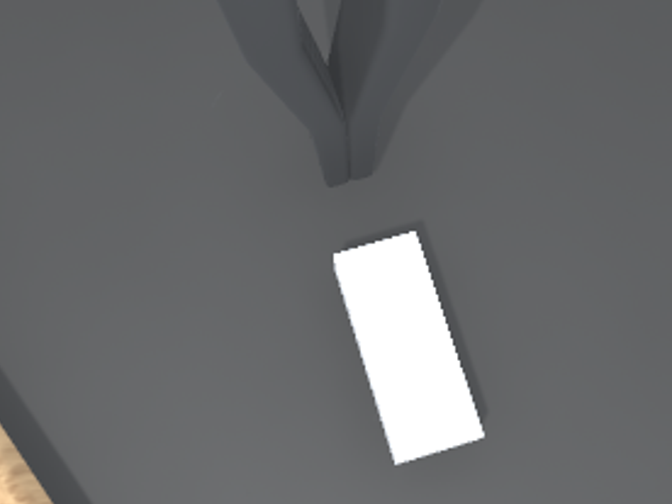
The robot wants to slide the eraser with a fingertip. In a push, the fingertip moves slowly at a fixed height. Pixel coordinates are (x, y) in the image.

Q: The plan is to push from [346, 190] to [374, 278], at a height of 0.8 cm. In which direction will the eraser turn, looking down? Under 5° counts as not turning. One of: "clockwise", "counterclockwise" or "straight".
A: straight
